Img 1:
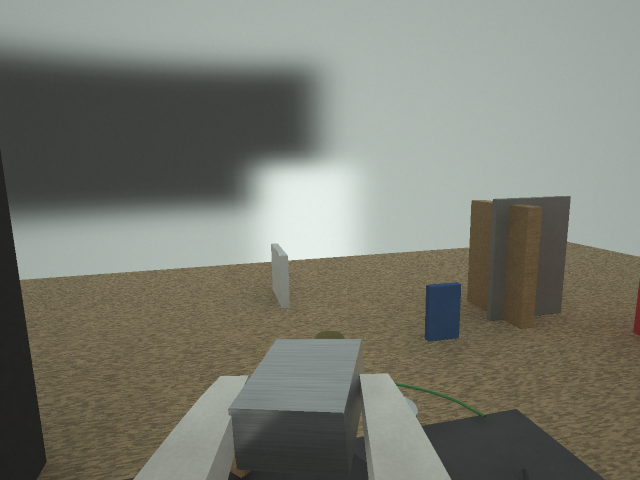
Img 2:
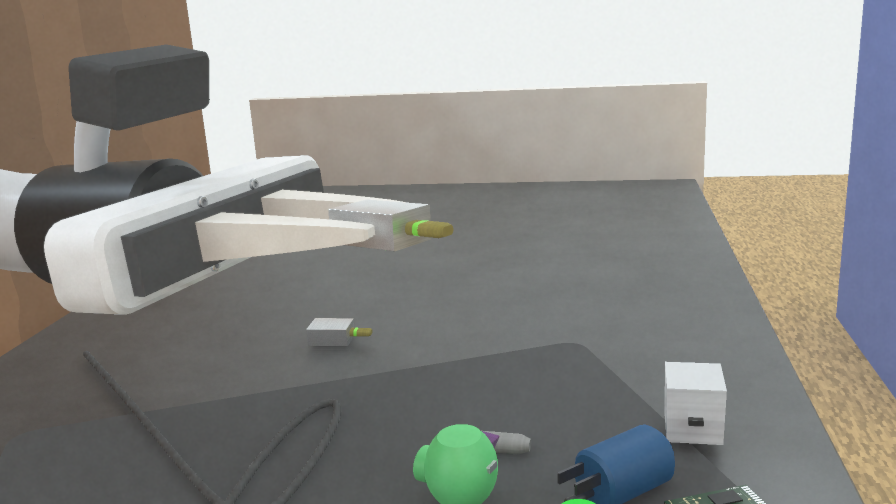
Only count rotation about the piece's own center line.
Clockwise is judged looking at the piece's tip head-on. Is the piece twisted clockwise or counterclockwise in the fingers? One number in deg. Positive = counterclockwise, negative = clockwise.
-4

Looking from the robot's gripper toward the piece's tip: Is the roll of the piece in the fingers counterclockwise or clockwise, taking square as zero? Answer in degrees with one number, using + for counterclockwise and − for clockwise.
+4
